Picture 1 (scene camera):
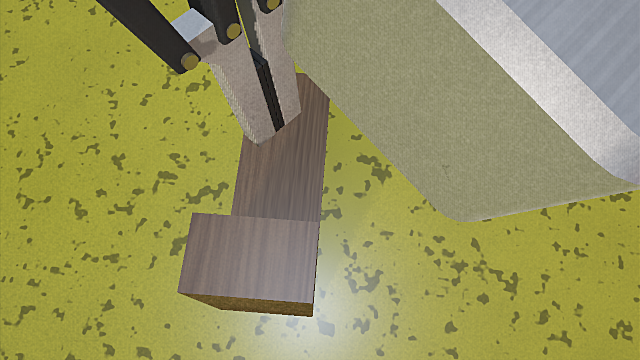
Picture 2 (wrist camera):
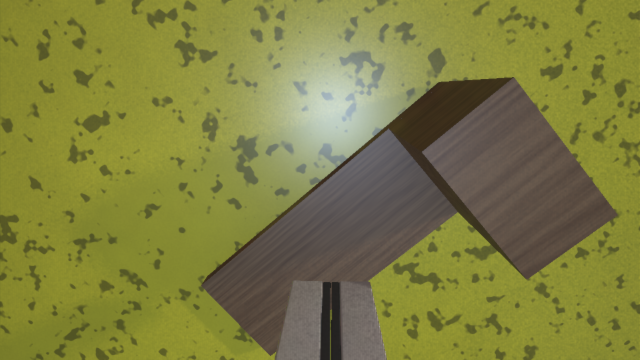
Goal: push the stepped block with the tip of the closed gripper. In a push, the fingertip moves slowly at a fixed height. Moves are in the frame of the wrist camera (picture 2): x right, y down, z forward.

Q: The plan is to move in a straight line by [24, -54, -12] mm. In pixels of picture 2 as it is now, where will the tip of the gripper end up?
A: [419, 114]

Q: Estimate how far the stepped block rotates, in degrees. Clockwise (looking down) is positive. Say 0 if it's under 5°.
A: 14

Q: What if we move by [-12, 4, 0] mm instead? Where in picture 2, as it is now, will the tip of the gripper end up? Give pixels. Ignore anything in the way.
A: [290, 306]

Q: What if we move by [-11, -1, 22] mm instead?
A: [298, 273]

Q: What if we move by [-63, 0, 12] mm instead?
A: [144, 284]

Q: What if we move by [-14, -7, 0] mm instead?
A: [285, 270]

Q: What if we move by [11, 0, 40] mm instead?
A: [355, 267]

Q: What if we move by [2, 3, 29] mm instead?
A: [333, 281]

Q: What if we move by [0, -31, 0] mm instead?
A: [331, 192]
